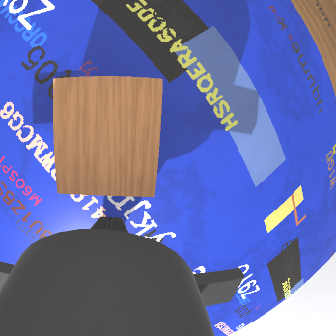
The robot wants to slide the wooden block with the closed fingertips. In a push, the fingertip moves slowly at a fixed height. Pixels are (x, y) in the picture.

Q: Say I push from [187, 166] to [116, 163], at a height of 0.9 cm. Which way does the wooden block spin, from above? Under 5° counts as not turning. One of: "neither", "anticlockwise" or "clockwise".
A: clockwise

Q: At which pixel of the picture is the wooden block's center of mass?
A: [109, 133]

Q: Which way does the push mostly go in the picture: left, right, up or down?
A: left
